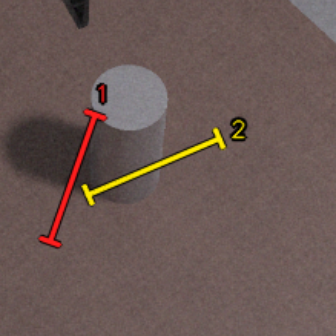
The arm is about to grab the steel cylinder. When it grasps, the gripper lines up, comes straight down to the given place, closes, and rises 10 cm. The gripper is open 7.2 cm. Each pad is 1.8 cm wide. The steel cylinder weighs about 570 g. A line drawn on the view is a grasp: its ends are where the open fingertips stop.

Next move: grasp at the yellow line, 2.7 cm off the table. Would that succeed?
Yes.
